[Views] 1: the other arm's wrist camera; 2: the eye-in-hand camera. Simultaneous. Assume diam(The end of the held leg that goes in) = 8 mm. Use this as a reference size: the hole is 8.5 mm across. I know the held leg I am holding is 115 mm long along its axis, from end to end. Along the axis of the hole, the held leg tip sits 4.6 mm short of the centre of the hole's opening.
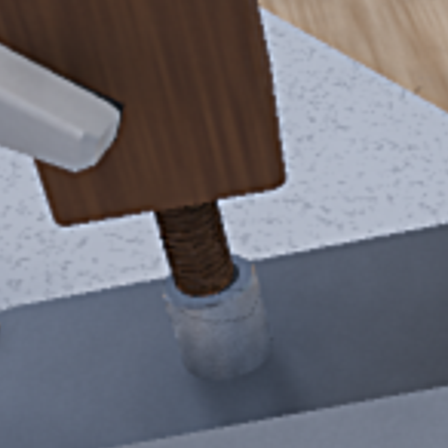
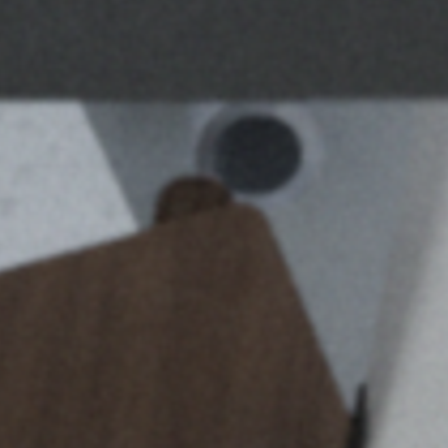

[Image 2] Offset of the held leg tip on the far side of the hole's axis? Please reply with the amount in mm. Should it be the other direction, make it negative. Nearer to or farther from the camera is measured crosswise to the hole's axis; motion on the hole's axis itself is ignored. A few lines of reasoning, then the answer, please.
Image 2: leading end at (196, 208), hole at (257, 155)
Image 1: leading end at (204, 276), hole at (208, 278)
Let g be the gap along the axis, d the offset away from image 2's camera, and s the offset to the right in image 2
s ≈ -5.9 mm
In image 2 it looks 4.1 mm out along the axis: 0.49 g + 0.87 d + 0.03 s = 4.1
In image 1 it looks 0.3 mm out along the axis: 0.84 g - 0.23 d + 0.5 s = 0.3
Solving: g = 4.5 mm, d = 2.4 mm
=> +2.4
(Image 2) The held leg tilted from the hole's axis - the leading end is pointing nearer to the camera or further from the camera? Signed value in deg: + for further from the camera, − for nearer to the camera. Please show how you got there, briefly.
If it were straight, the held leg would be seen about 31° from end-on
It's seen about 35° from end-on
Its rear end leans 35 - 31 = 4° further from the camera, so its leading end points nearer to the camera
=> -4
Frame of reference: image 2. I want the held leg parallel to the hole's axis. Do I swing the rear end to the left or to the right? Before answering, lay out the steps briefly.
Leading end at (196, 208)
20 mm back along its center line: (171, 345)
If it were straight, that would be at (201, 331)
The difference has a component of 31.3 px to the left
At about 11.7 px/mm, that's 31.3 / 11.7 = 2.7 mm
Its rear end leans asin(2.7 / 20) = 8° that way, so its leading end points to the right
=> Right
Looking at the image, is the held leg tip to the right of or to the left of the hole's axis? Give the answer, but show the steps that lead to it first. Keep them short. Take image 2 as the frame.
Leading end at (196, 208), hole at (257, 155)
Gap along the axis ≈ 4.6 mm
Pushed straight in, it lands at (195, 182)
Its miss has a component of 63.6 px to the left
Scale that way ≈ 10.7 px/mm
Offset = 63.6 / 10.7 = 5.9 mm
=> Left
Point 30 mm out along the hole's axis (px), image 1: (153, 73)
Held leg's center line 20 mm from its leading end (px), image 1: (170, 151)
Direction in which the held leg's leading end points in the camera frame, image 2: [0.12, -0.74, 0.67]
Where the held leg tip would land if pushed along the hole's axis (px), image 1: (212, 305)
